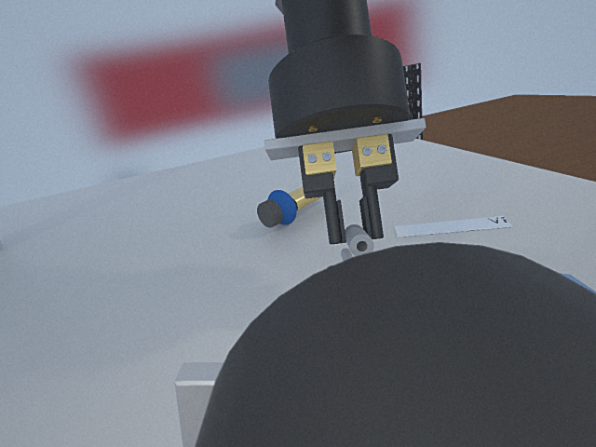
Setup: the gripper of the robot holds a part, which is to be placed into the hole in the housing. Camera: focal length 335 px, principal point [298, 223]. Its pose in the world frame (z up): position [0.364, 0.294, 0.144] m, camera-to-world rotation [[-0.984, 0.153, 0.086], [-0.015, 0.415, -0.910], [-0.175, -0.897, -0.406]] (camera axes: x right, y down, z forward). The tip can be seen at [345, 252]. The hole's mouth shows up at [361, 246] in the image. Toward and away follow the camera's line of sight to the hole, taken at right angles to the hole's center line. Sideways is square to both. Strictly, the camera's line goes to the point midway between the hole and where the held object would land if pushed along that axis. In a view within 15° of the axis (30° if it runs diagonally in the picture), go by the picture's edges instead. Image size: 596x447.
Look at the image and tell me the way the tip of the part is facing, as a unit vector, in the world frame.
[0.01, -0.96, -0.27]
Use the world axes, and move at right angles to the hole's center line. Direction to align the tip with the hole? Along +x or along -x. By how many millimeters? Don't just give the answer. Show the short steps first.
Move right ≈ 8.8 mm, along [-0.94, -0.12, 0.33]
Move to the far side ≈ 1.2 mm, along [-0.35, 0.21, -0.91]
x: 8.8 × -0.94 + 1.2 × -0.35 = -8.7 mm
=> 8.7 mm -x
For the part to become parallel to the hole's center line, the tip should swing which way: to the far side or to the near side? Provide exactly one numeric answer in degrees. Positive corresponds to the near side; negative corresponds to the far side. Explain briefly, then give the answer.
If it were straight, the part would be seen about 17° from end-on
It's seen about 15° from end-on
Its back end leans 17 - 15 = 2° to the near side, so its tip points to the far side
=> +2
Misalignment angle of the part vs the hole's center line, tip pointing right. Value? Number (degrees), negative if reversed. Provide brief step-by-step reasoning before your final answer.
Tip at [345, 252]
10 mm back along its center line: [347, 257]
If it were straight, that would be at [348, 258]
The difference has a component of 0.4 px left
At about 2.09 px/mm, that's 0.4 / 2.09 = 0.2 mm
Its back end leans asin(0.2 / 10) = 1° that way, so its tip points right
=> +1
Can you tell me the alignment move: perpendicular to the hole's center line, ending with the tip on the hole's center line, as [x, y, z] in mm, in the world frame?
[-8.6, -0.8, 1.8]
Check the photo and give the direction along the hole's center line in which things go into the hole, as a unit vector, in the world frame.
[0.04, -0.97, -0.24]
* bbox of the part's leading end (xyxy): [340, 247, 350, 257]
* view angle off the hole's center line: 17 degrees
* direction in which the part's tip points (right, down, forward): [0.06, -0.16, 0.99]
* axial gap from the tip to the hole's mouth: 0.4 mm
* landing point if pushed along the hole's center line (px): [345, 252]
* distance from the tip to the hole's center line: 8.9 mm
